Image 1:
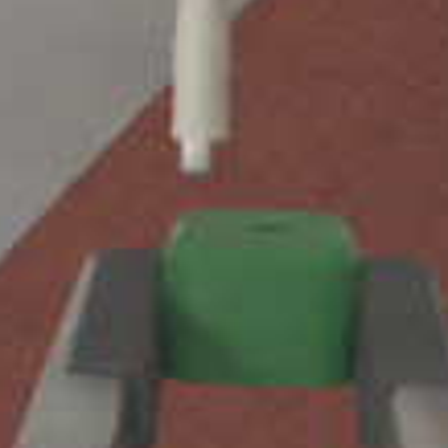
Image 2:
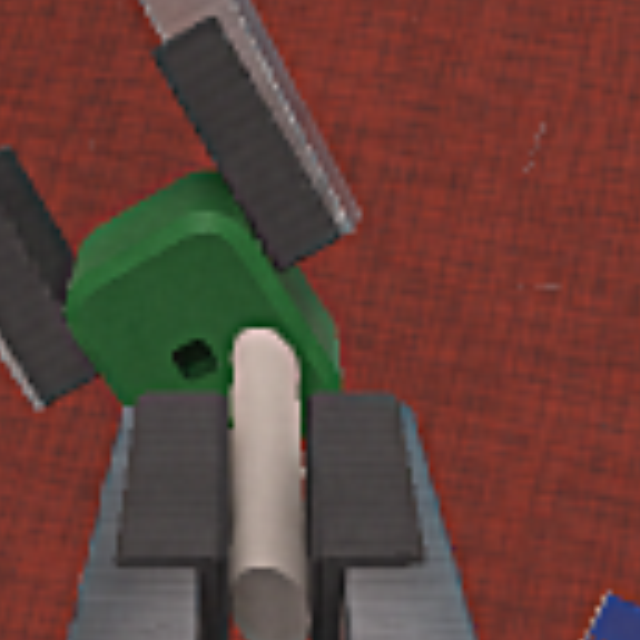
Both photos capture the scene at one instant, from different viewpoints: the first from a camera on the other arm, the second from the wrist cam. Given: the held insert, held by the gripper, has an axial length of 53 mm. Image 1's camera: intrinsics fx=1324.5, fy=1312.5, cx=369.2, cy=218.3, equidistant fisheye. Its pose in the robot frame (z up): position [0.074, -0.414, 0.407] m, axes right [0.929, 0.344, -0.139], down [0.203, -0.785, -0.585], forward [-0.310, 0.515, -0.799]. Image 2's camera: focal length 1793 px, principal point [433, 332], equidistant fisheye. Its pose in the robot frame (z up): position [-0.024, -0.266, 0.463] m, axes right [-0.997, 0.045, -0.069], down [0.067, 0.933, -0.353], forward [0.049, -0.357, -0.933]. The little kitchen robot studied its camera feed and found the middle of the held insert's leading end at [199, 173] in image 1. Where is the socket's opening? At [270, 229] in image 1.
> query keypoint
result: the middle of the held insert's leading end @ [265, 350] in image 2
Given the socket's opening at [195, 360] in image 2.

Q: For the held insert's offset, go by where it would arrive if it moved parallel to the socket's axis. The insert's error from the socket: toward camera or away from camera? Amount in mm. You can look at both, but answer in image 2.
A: Toward camera, 4.5 mm.
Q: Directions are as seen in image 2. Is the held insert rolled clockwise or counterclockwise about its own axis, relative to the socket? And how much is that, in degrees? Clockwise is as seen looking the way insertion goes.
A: Hard to tell from this view: probably between 28° clockwise and 14° counterclockwise. A closer look or another angle would help.
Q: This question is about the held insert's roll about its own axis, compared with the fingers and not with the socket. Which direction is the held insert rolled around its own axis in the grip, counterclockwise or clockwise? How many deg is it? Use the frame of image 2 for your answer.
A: Hard to tell from this view: somewhere between 5° clockwise and 36° counterclockwise. A closer look or another angle would help.
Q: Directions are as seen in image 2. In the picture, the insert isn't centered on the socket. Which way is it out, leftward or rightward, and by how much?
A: Rightward, 7.7 mm
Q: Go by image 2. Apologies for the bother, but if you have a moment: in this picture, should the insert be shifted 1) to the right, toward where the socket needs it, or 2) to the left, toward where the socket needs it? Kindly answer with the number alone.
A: 2
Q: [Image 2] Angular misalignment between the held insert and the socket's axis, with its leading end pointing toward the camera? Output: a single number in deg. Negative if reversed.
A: -1
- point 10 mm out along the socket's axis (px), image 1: [273, 149]
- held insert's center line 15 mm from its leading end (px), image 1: [202, 52]
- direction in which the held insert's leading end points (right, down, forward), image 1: [-0.04, 0.98, 0.17]
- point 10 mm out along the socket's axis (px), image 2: [192, 399]
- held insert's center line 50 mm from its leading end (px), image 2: [270, 593]
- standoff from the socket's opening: 6.7 mm
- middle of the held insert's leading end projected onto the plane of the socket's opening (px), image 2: [265, 325]
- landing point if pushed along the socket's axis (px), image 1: [198, 226]
